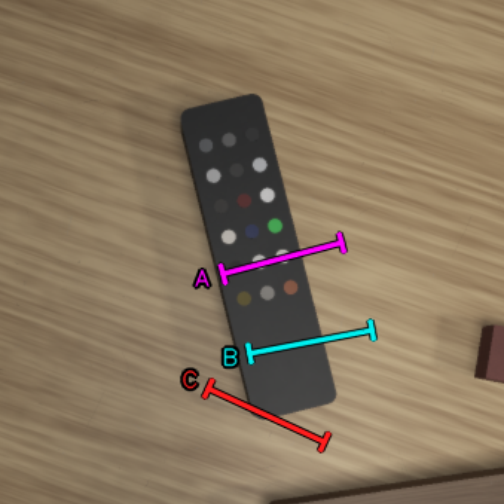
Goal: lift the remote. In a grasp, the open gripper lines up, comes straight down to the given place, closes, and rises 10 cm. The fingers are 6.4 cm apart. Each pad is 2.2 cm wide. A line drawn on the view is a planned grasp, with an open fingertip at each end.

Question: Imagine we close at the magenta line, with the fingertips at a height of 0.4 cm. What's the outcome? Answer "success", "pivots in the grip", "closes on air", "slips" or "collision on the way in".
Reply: collision on the way in
